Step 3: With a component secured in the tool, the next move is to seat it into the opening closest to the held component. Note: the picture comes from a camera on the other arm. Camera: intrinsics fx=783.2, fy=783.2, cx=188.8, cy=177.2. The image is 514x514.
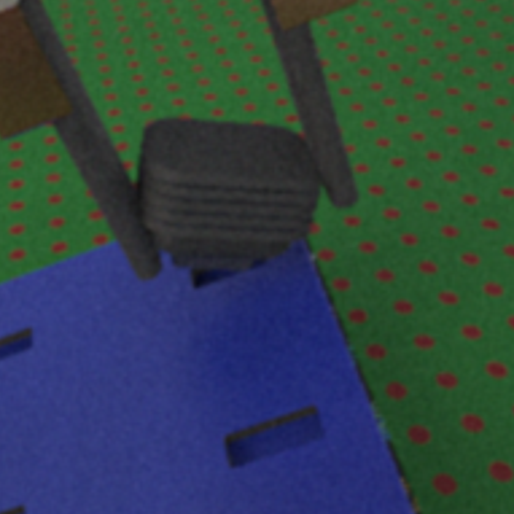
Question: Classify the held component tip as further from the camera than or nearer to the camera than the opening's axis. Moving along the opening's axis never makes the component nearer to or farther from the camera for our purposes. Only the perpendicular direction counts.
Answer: nearer

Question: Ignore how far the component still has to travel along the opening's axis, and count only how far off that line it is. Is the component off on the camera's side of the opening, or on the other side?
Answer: the camera's side

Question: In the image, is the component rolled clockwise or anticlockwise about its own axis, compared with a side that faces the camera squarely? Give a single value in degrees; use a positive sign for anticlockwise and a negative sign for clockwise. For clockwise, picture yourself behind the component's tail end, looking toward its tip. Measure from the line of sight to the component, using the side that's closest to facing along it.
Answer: 16

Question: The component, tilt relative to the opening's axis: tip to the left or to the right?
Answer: left

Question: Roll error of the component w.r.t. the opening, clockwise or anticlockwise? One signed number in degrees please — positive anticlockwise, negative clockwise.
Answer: 0

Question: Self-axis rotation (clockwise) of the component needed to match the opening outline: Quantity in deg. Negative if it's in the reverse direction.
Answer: 0
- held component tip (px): (209, 259)
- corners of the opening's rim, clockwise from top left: (188, 268), (261, 242), (268, 263), (192, 290)
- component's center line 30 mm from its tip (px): (228, 172)
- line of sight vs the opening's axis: 48 deg
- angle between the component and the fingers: 29 deg
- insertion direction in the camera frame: [0.34, 0.75, 0.57]
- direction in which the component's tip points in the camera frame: [-0.15, 0.84, 0.52]
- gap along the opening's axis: 11.1 mm
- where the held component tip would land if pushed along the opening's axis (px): (221, 285)
